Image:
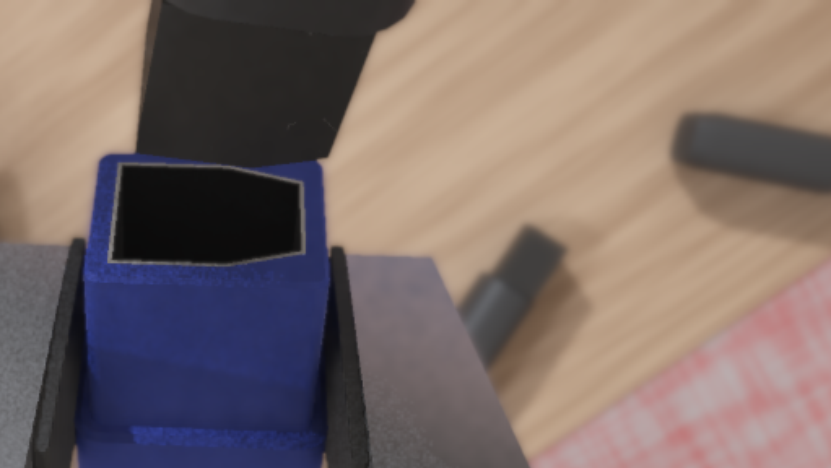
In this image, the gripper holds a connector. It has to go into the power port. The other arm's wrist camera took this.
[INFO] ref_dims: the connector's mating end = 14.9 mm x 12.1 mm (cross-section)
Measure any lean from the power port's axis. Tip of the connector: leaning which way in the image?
Left

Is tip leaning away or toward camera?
away

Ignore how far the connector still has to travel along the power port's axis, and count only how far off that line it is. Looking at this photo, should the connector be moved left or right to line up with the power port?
It should be moved left.

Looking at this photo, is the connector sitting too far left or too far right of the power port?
It's sitting too far right.

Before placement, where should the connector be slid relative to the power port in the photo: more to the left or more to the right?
It should be slid more to the left.
